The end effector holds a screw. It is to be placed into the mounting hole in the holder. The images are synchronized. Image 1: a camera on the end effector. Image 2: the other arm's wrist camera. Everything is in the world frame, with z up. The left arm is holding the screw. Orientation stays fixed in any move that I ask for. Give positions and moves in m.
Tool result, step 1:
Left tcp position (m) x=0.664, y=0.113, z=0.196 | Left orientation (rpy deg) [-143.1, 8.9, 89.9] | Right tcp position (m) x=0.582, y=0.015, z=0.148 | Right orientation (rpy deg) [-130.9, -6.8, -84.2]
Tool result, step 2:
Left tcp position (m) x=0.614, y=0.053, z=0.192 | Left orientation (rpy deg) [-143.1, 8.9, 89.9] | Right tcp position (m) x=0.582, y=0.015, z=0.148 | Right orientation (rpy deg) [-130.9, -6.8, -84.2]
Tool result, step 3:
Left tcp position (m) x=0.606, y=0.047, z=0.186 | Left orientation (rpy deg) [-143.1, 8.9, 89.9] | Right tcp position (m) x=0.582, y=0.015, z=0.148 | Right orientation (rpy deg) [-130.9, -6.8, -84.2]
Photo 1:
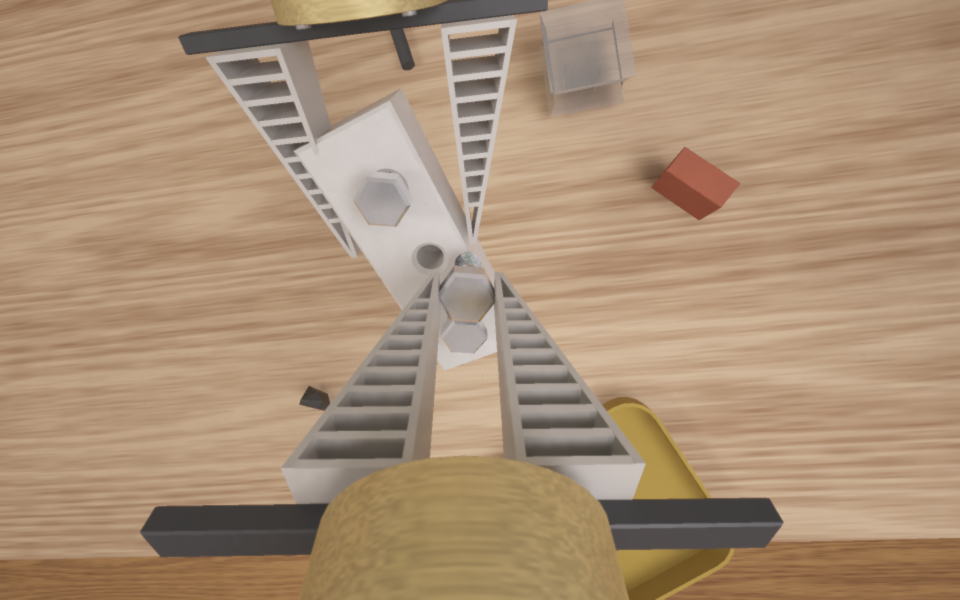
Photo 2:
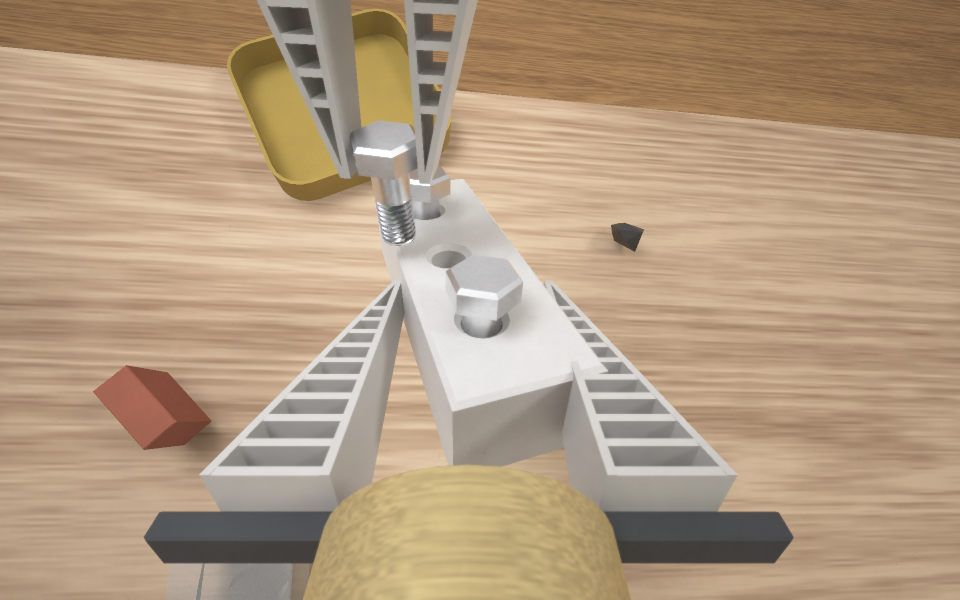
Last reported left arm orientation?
[-143.1, 8.9, 89.9]
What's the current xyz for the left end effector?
x=0.606, y=0.047, z=0.186
